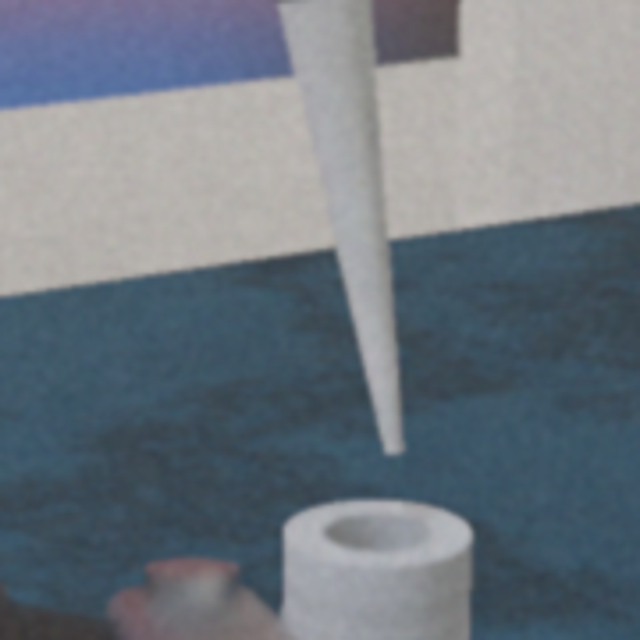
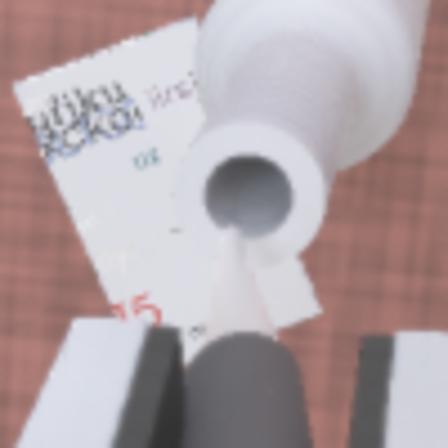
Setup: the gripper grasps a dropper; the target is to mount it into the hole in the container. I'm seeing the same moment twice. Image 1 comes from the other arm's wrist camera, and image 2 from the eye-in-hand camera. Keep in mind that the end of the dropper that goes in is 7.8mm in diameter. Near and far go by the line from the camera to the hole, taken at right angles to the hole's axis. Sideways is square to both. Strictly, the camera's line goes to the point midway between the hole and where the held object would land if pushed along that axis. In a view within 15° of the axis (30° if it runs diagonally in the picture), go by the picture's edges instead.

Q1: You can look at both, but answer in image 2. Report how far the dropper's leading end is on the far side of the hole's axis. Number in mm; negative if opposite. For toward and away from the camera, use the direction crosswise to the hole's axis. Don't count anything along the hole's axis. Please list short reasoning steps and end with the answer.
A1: Image 2: tip at (231, 233), hole at (248, 196)
Image 1: tip at (394, 451), hole at (377, 532)
Let g be the gap along the axis, d the offset away from image 2's camera, and s the offset to the right in image 2
s ≈ -0.1 mm
In image 2 it looks 4.1 mm out along the axis: 0.37 g + 0.93 d = 4.1
In image 1 it looks 7.3 mm out along the axis: 0.93 g + 0.11 d + 0.34 s = 7.3
Solving: g = 7.7 mm, d = 1.3 mm
=> 1.3
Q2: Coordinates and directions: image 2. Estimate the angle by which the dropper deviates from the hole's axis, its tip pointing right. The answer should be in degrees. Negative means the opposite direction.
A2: -8
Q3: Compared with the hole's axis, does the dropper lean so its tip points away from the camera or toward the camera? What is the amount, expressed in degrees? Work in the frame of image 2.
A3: 8 deg away
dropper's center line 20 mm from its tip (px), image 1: (360, 231)
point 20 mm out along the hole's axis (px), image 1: (381, 318)
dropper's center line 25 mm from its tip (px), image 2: (237, 316)
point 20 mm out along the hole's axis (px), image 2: (217, 267)
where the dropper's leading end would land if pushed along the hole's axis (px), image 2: (242, 207)
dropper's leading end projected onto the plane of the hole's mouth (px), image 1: (393, 531)
